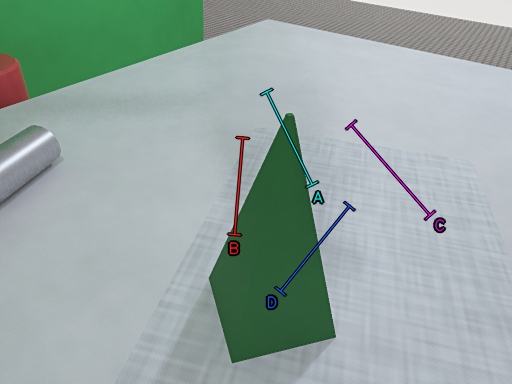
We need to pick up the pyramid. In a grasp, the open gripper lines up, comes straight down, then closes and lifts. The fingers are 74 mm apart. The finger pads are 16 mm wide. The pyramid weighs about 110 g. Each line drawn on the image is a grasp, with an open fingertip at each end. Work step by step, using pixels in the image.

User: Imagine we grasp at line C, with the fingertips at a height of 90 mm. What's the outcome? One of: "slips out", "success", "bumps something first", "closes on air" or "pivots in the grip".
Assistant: Open fingertips: (351, 124) and (430, 215)
Way in: clear.
Between the pads: nothing. They close 31 mm to the side of it.
Answer: closes on air
